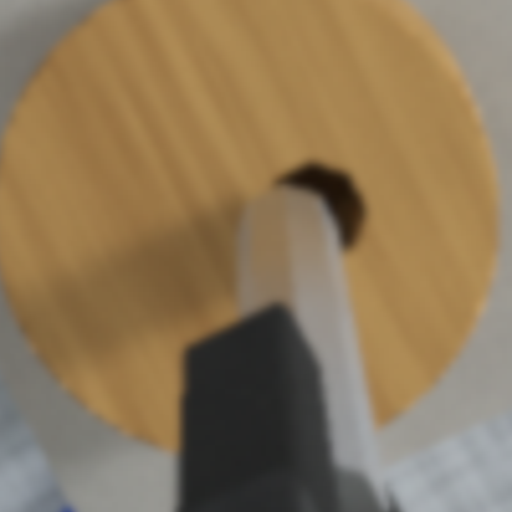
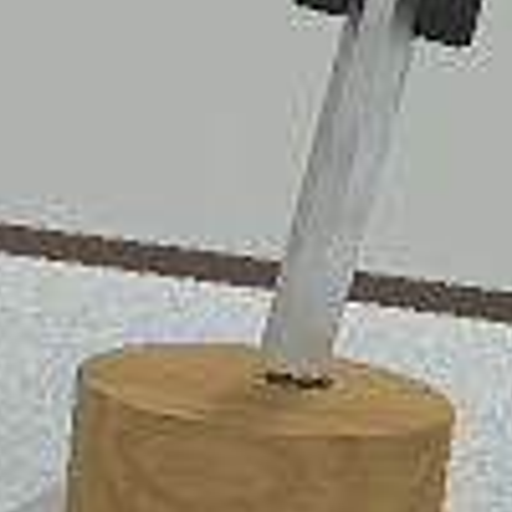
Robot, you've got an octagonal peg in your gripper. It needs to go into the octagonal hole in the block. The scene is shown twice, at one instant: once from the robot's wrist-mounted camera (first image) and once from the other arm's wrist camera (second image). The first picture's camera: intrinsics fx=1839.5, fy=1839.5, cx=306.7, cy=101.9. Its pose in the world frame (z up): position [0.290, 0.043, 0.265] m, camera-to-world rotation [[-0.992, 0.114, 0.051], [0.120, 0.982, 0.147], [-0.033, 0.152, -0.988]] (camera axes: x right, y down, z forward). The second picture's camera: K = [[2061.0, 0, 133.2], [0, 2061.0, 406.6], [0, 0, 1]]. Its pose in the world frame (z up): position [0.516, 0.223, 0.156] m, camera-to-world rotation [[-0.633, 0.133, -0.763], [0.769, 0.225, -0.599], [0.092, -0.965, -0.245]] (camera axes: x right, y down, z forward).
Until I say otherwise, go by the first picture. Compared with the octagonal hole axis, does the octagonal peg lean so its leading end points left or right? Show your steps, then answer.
Leading end at (286, 231)
20 mm back along its center line: (295, 313)
If it were straight, that would be at (275, 285)
The difference has a component of 19.7 px right
At about 12.19 px/mm, that's 19.7 / 12.19 = 1.6 mm
Its back end leans asin(1.6 / 20) = 5° that way, so its leading end points left
So: Left
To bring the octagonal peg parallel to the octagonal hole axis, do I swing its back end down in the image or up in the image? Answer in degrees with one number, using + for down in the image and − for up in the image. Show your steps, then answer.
Leading end at (286, 231)
20 mm back along its center line: (295, 313)
If it were straight, that would be at (275, 285)
The difference has a component of 28.1 px down in the image
At about 11.86 px/mm, that's 28.1 / 11.86 = 2.4 mm
Its back end leans asin(2.4 / 20) = 7° that way, so its leading end points up in the image
So: -7
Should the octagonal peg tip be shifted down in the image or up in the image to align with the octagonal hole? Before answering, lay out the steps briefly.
Leading end at (286, 231), octagonal hole at (314, 213)
Gap along the axis ≈ 2.2 mm
Pushed straight in, it lands at (287, 226)
Its miss has a component of 12.8 px down in the image
Scale that way ≈ 10.45 px/mm
Offset = 12.8 / 10.45 = 1.2 mm
So: Up
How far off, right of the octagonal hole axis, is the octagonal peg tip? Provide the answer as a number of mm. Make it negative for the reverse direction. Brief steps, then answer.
Leading end at (286, 231), octagonal hole at (314, 213)
Gap along the axis ≈ 2.2 mm
Pushed straight in, it lands at (287, 226)
Its miss has a component of 27.2 px left
Scale that way ≈ 10.67 px/mm
Offset = 27.2 / 10.67 = 2.5 mm
So: -2.5
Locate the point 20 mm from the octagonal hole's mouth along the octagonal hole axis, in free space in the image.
(307, 264)
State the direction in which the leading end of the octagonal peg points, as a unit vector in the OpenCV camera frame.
[-0.05, -0.27, 0.96]
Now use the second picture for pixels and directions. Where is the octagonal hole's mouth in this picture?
(295, 378)
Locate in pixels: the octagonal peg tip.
(291, 366)
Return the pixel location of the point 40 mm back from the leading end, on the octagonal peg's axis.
(373, 58)
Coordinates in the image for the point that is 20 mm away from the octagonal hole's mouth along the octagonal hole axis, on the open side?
(313, 225)
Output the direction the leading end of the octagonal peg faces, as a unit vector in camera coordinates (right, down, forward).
[-0.23, 0.94, 0.27]
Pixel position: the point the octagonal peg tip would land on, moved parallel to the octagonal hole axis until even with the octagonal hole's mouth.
(289, 382)
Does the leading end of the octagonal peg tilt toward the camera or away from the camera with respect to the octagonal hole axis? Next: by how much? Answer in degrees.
Away, 1°
